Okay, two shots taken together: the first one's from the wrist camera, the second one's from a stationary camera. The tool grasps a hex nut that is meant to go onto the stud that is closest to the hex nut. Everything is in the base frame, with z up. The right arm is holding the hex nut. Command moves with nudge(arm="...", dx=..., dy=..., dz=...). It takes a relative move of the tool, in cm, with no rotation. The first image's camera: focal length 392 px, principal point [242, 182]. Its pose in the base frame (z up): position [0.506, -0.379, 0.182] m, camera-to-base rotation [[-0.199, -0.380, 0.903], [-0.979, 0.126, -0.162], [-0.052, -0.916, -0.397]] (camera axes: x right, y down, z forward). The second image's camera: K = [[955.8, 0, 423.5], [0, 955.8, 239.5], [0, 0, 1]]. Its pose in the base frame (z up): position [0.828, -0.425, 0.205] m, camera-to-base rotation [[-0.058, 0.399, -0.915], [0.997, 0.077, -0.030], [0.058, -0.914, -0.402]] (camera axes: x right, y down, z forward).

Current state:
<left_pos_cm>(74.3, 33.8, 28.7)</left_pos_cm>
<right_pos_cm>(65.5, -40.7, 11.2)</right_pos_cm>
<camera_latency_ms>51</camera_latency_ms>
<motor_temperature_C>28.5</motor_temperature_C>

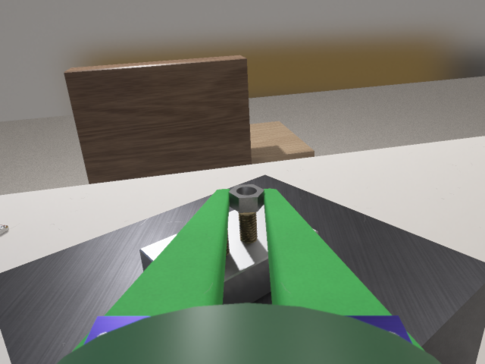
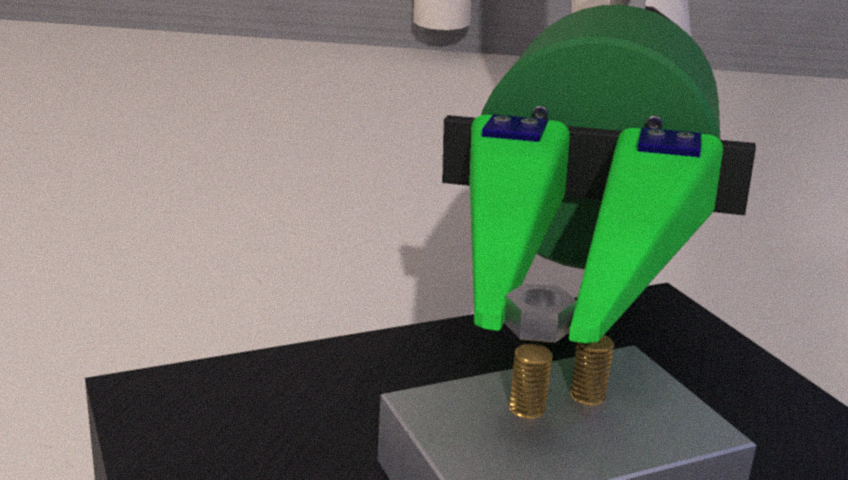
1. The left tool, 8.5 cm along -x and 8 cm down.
nudge(arm="left", dx=-8.5, dy=0.0, dz=-8.0)
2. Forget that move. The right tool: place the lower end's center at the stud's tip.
nudge(arm="right", dx=0.3, dy=-0.1, dz=-0.4)
